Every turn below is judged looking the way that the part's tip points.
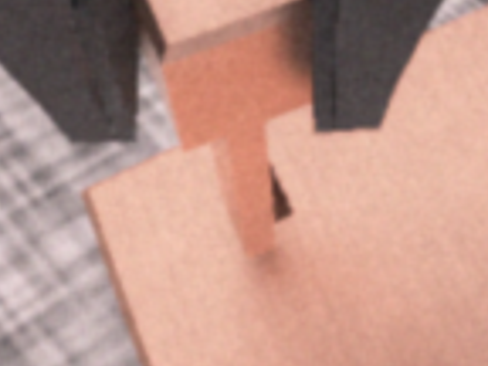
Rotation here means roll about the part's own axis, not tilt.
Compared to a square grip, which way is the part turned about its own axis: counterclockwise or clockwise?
counterclockwise
